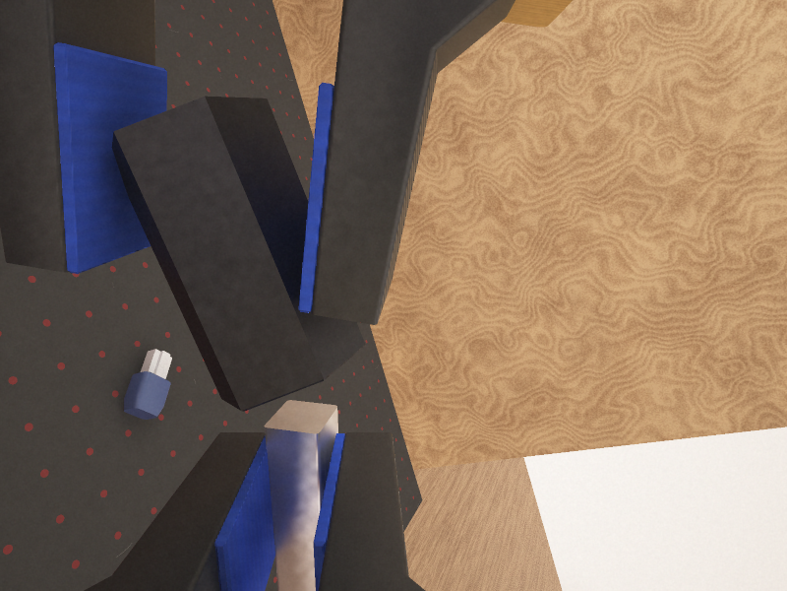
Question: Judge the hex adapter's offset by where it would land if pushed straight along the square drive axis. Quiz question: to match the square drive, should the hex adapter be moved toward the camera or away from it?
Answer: Away from it

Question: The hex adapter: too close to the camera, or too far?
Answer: Too close

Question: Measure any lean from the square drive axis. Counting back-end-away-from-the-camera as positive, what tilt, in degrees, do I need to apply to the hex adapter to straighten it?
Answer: -10.1 degrees

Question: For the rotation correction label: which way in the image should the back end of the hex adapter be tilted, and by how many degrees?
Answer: Right, 18.8°

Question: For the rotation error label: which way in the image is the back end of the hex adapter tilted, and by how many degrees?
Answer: Left, 18.8°

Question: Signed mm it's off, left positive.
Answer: 0.8 mm
